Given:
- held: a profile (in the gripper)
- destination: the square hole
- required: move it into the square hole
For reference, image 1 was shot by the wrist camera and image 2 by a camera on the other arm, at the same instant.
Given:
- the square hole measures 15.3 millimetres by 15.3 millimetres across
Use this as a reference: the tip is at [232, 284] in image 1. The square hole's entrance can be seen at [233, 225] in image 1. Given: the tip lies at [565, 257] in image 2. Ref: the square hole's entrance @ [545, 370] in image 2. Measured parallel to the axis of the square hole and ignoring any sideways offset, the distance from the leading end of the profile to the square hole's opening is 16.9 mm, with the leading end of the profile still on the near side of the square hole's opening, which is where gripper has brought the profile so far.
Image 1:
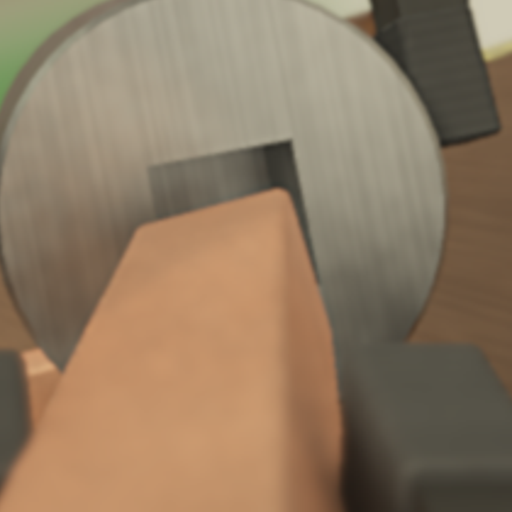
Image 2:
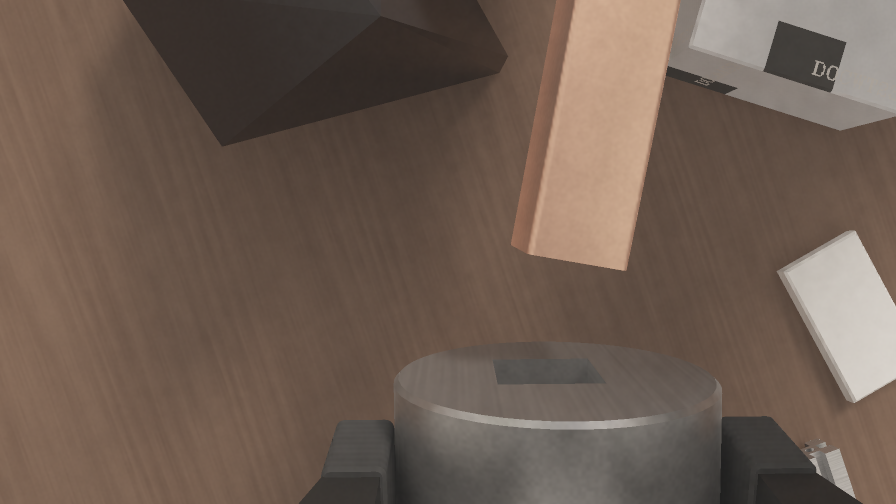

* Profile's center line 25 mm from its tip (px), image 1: [223, 342]
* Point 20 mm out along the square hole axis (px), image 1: [267, 251]
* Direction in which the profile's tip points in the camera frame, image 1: [0.18, 0.00, 0.98]
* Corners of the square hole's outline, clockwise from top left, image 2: [492, 359], [587, 358], [606, 383], [497, 384]
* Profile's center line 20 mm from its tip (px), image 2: [590, 126]
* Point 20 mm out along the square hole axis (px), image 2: [545, 238]
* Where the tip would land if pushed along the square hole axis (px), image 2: [565, 365]
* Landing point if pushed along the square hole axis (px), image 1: [206, 259]

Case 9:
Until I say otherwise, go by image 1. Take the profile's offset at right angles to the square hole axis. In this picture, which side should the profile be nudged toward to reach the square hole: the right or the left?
It should be nudged toward the right.

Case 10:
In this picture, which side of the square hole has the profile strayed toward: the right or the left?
It has strayed toward the left.

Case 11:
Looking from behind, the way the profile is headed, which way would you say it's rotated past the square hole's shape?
Counterclockwise.

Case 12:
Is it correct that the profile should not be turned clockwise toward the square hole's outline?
No

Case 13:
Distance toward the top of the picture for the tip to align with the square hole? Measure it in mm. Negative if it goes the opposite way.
4

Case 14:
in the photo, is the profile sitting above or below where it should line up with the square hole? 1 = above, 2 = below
2

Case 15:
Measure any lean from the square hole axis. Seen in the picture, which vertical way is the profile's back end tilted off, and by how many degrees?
Down, 2°

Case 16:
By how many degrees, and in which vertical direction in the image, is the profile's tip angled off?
2° up

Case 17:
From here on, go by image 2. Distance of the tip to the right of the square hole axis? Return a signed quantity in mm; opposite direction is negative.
3

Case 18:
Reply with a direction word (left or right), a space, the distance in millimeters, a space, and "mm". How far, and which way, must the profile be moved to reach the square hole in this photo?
left 3 mm
